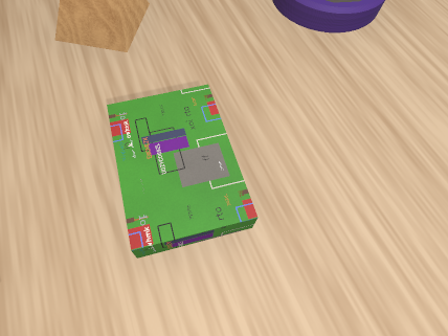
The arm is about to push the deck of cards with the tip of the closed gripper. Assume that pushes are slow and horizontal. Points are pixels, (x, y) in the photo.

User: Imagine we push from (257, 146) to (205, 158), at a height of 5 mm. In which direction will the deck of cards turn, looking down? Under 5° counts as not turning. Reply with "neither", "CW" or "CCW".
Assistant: neither
